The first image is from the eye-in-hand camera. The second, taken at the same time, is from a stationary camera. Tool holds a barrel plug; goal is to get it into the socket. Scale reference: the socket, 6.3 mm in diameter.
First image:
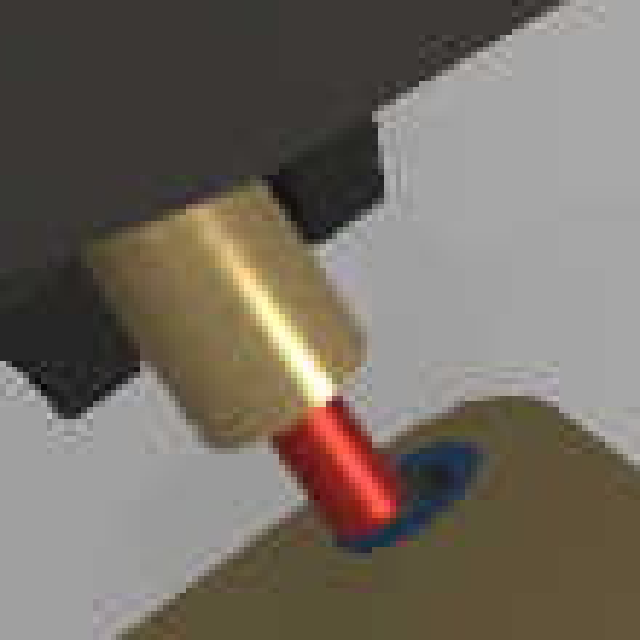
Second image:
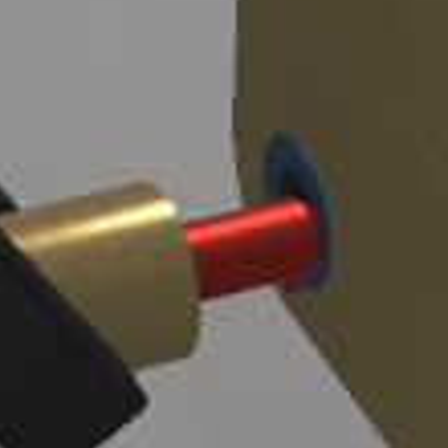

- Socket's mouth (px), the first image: [407, 496]
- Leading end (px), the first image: [373, 517]
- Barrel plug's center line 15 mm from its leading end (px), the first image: [250, 339]
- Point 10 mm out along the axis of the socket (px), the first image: [327, 377]
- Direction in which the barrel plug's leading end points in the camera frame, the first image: [0.50, 0.78, 0.37]
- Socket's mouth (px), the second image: [297, 211]
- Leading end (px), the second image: [311, 233]
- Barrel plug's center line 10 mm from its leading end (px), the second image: [176, 266]
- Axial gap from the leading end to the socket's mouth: 0.2 mm
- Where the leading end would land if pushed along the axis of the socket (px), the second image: [313, 232]
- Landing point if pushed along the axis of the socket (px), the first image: [374, 519]
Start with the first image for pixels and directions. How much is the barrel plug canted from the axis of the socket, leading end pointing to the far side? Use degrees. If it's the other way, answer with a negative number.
0
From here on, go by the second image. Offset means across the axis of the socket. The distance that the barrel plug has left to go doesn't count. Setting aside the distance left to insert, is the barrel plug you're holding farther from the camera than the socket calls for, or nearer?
Nearer
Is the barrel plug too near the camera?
Yes
